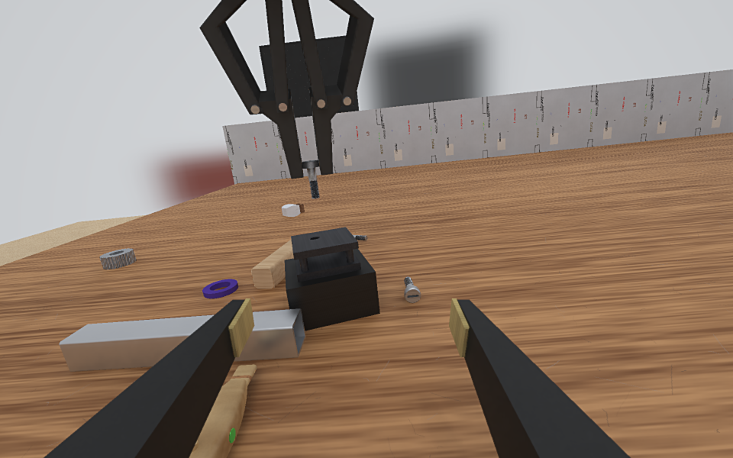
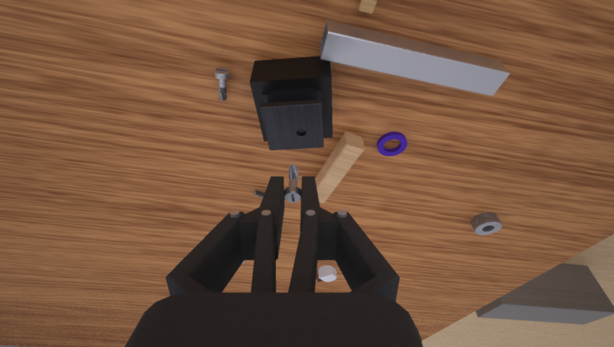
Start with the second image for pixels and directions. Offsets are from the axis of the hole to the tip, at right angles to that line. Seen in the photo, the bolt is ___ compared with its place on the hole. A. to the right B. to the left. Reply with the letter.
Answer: B
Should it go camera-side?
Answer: Yes.
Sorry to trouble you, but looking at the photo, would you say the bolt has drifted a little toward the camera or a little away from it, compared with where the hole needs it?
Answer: away
